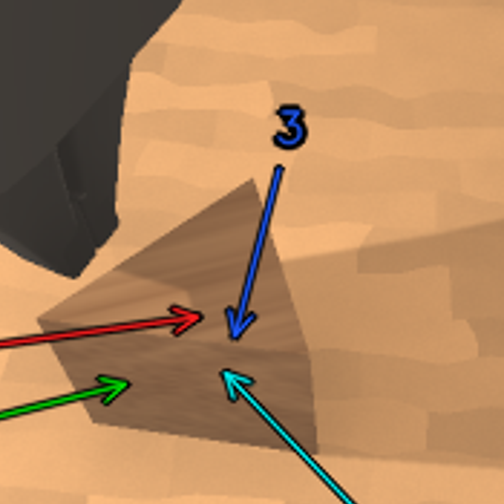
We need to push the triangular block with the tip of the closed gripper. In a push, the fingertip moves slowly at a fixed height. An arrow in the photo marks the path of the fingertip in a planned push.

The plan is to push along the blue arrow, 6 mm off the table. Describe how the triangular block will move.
It slides, and turns clockwise by about 40° (seen from above).
